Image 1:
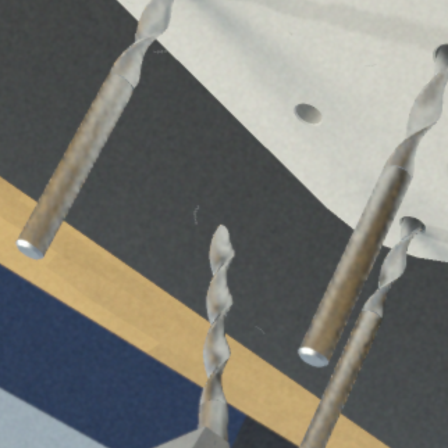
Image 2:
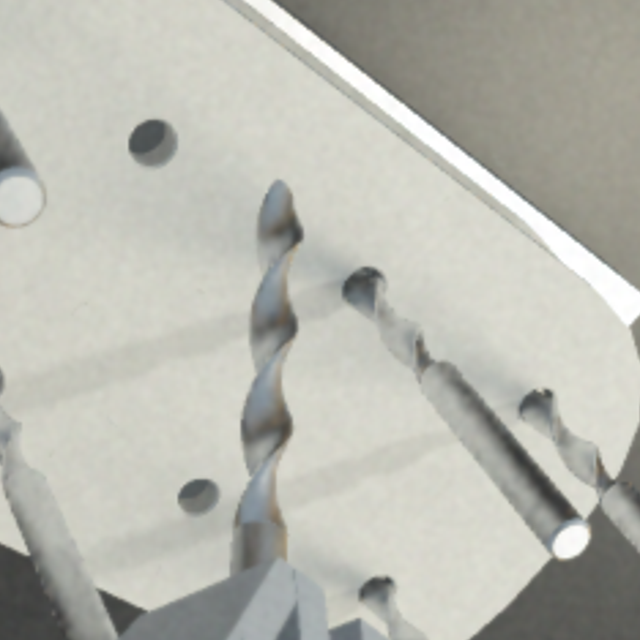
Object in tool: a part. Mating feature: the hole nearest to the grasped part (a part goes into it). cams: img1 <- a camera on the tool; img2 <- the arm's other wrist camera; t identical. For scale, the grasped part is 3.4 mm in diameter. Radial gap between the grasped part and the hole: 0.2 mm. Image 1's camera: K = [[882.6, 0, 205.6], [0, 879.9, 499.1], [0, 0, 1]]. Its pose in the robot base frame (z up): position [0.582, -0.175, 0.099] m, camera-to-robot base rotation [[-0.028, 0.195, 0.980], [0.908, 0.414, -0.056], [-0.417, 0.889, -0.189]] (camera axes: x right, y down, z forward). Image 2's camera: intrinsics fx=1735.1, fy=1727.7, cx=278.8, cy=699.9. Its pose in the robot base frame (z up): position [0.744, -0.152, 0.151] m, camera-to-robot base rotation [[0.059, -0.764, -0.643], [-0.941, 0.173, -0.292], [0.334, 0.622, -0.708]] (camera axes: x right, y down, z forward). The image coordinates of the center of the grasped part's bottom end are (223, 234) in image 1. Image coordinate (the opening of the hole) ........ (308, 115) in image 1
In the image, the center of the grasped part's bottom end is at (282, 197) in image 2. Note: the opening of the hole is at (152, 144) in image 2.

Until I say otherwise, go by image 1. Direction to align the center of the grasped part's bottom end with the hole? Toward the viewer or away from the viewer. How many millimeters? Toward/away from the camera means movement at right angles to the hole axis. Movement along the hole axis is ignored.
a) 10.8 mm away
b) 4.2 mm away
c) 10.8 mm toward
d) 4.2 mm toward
d

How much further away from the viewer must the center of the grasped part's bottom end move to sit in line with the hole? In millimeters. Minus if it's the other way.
-4.2

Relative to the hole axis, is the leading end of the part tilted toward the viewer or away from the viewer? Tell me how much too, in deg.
Away, 23.5°

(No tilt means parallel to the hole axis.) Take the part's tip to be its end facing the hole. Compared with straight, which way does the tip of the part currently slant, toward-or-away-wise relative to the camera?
Away from the camera
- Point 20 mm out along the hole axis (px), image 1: (248, 237)
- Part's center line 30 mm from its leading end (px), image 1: (213, 411)
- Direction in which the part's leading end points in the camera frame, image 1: [0.05, -0.86, 0.51]
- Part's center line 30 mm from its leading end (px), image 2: (259, 543)
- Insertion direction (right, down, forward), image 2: [-0.33, -0.62, 0.71]
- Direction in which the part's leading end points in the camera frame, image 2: [0.05, -0.86, 0.51]
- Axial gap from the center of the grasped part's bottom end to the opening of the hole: 19.2 mm
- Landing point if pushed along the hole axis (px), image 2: (199, 95)
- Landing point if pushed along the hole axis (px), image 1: (280, 120)
